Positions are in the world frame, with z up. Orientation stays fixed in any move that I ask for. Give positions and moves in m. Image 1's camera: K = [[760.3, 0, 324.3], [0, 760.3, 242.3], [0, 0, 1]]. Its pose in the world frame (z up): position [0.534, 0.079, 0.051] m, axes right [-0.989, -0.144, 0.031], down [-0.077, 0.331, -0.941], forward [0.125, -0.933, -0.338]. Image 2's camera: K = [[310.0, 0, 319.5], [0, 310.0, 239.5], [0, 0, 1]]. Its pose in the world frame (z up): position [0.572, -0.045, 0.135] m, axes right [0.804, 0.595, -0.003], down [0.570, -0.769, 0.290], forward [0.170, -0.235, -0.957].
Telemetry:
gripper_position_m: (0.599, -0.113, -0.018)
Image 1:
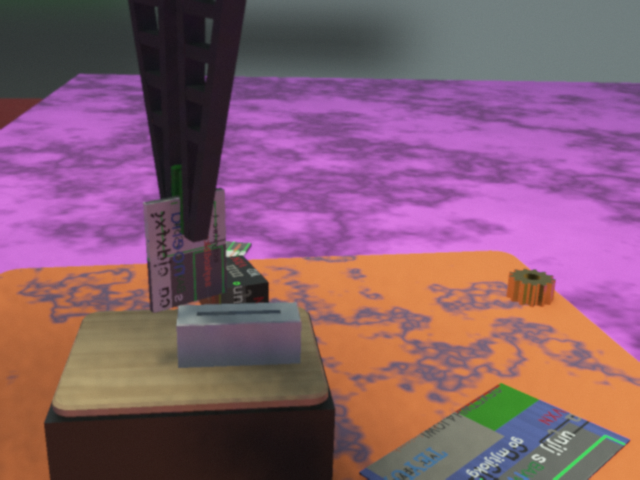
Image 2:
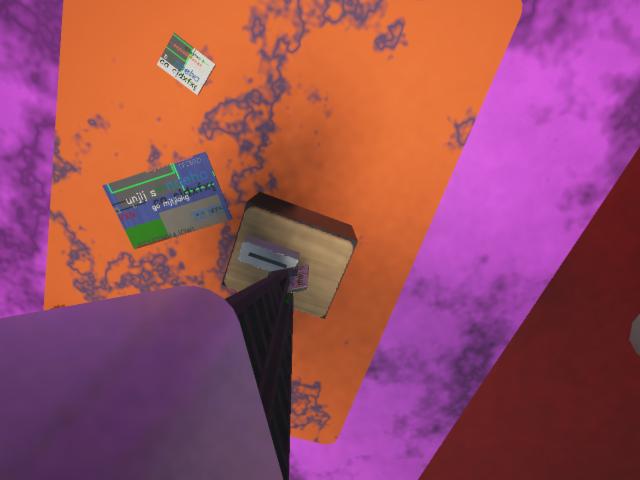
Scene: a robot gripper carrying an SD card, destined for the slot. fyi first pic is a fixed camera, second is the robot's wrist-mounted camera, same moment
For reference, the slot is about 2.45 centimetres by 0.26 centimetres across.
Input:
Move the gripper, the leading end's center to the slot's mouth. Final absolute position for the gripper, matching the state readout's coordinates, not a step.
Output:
(0.586, -0.118, -0.022)

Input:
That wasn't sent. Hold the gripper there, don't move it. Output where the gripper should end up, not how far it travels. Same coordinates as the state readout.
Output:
(0.599, -0.113, -0.018)
